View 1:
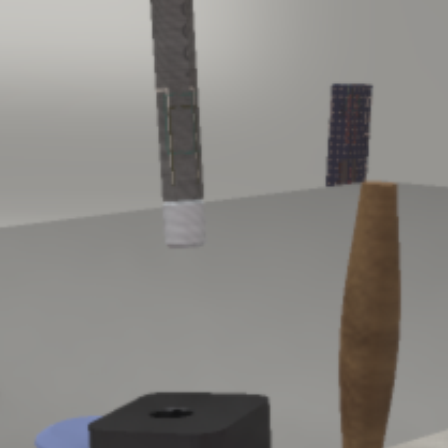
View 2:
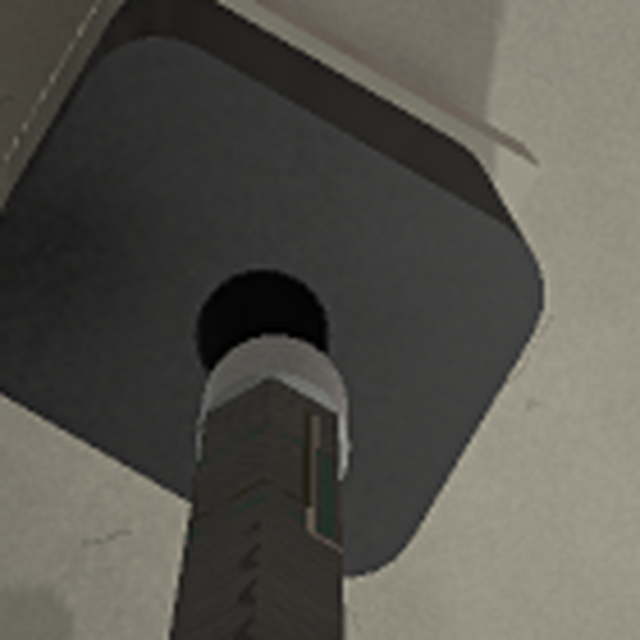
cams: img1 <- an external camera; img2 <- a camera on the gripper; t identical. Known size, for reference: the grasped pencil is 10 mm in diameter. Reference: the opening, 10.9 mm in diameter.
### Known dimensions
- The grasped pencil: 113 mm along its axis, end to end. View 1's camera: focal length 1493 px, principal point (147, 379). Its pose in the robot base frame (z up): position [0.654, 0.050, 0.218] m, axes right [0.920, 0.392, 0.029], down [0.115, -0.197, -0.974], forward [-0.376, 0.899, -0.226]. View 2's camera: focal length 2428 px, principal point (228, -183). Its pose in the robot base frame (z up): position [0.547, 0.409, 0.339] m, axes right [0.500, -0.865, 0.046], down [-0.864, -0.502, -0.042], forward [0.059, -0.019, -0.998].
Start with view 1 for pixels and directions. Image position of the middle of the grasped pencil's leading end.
(186, 247)
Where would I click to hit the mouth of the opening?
(171, 413)
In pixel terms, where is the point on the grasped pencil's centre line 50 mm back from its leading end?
(173, 34)
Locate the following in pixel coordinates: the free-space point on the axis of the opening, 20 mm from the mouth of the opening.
(167, 332)
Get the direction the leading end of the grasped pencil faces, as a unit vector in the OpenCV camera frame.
[0.06, 0.99, 0.15]
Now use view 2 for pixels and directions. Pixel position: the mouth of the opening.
(262, 336)
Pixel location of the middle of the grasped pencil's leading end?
(275, 403)
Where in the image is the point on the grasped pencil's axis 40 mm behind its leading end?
(261, 613)
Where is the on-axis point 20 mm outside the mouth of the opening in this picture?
(266, 400)
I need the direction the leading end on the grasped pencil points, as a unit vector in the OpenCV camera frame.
[0.04, -0.04, 1.00]
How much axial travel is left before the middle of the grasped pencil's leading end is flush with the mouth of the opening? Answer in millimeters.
40.5 mm
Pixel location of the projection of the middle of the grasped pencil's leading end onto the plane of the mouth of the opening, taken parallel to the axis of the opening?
(266, 272)
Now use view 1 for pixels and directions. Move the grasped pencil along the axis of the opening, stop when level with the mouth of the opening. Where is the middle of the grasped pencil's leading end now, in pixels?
(194, 411)
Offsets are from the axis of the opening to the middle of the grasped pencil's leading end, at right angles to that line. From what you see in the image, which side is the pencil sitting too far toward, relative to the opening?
The right
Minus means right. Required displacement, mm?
5.5 mm
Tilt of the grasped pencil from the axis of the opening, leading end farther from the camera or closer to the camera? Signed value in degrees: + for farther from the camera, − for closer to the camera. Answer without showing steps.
-2
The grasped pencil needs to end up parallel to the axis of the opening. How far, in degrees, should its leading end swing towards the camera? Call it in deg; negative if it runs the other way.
-2
